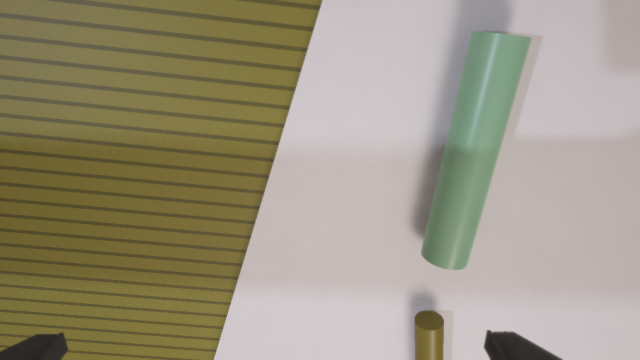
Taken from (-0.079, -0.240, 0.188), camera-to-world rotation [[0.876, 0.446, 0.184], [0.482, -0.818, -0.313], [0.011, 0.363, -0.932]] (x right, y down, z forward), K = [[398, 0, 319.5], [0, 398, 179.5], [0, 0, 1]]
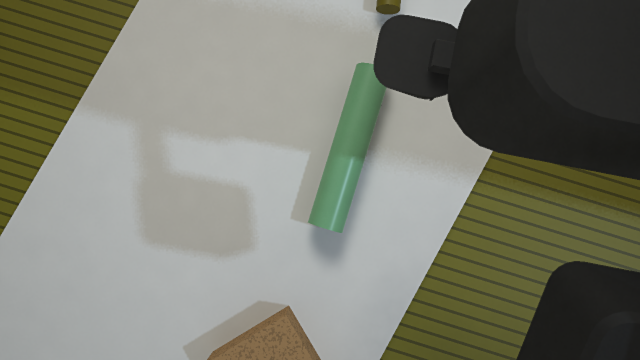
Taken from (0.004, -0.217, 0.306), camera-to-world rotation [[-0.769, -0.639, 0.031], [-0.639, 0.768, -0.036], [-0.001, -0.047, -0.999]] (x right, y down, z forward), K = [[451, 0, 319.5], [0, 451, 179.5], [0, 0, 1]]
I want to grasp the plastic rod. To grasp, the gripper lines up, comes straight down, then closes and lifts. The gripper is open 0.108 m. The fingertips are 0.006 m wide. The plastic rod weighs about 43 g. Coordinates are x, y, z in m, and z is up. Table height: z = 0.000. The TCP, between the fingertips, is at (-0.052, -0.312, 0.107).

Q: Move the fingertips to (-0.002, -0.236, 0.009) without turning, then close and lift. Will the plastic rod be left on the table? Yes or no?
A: No

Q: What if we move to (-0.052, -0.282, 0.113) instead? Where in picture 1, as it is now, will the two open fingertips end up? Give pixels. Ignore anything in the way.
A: (89, 265) and (577, 264)

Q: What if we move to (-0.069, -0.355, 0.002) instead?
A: (126, 237) and (330, 237)

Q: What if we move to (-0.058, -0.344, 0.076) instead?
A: (73, 332) and (380, 330)

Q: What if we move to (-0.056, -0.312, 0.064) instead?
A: (126, 247) and (428, 246)
